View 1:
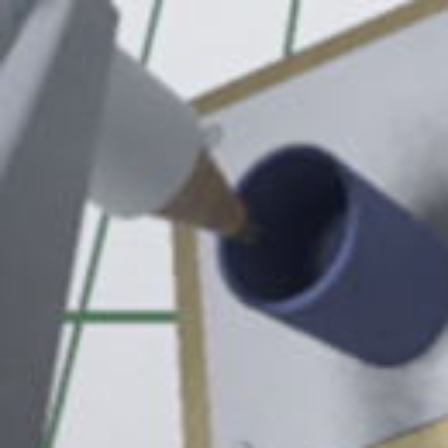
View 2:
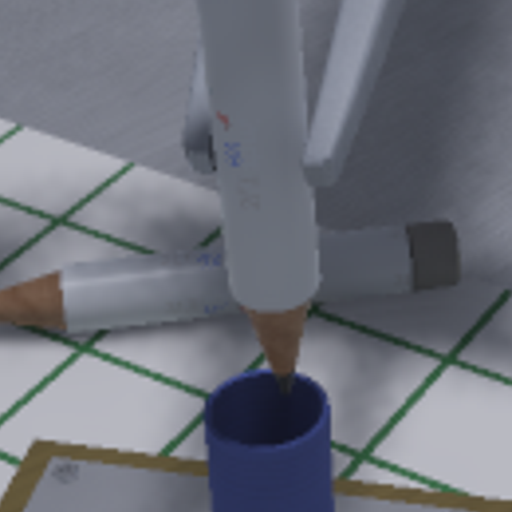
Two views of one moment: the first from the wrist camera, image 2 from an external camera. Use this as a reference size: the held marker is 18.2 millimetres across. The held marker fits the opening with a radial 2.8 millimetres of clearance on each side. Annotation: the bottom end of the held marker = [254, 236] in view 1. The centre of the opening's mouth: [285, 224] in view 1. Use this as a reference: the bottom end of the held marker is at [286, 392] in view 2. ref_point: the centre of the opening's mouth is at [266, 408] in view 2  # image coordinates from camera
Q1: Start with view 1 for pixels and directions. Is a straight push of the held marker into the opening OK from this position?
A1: Not yet. Tilt the held marker's tail end 3.9° toward the bottom of the picture and 3.6° to the near side, pivoting on its leading end. Shift the held marker 4.0 mm toward the top of the picture. Then push it straight in.
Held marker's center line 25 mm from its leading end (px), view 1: [170, 173]
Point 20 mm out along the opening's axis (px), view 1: [223, 185]
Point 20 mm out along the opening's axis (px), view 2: [261, 333]
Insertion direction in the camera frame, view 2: [-0.01, 0.84, 0.55]
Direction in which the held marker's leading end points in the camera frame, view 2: [0.00, 0.78, 0.62]
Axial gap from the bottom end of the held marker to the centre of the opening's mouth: 3.8 mm
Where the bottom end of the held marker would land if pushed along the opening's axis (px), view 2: [286, 405]
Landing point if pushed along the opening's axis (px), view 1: [265, 243]
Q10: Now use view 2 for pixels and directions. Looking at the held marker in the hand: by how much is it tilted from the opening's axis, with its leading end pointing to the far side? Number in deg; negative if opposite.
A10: 5.0
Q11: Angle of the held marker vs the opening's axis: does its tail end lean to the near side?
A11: Yes
